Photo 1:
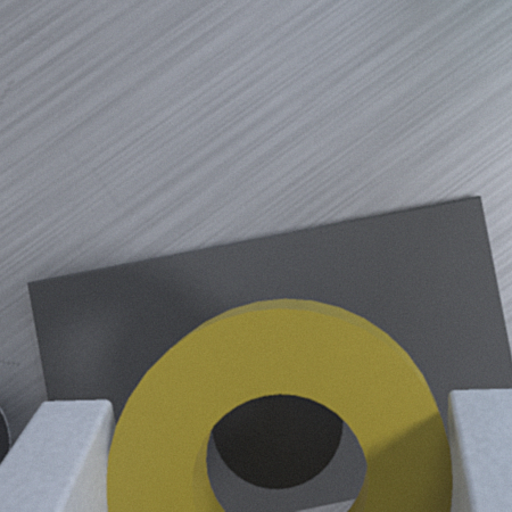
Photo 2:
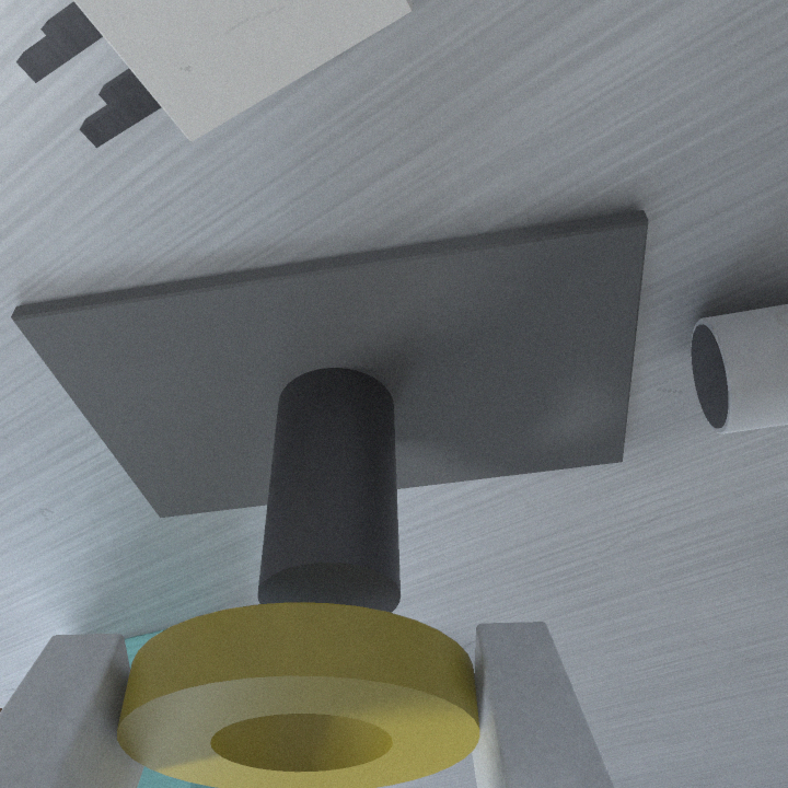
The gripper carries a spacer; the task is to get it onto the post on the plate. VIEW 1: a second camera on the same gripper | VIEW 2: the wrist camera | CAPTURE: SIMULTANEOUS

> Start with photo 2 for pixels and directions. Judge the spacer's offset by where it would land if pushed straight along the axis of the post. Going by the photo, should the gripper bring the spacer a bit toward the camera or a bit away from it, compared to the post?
A bit away from the camera, 0.6 mm.
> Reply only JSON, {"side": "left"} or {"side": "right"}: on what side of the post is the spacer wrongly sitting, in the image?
{"side": "left"}
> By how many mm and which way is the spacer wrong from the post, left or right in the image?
2.6 mm left
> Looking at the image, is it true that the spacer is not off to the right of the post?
Yes
